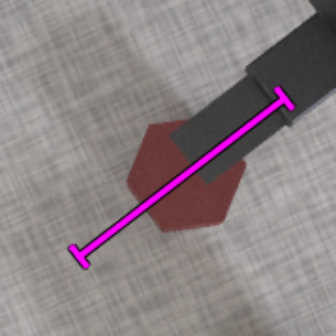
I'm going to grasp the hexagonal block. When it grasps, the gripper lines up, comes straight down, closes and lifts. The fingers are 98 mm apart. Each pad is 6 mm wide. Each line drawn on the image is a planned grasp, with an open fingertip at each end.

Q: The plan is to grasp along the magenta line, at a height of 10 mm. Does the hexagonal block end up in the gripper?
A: Yes
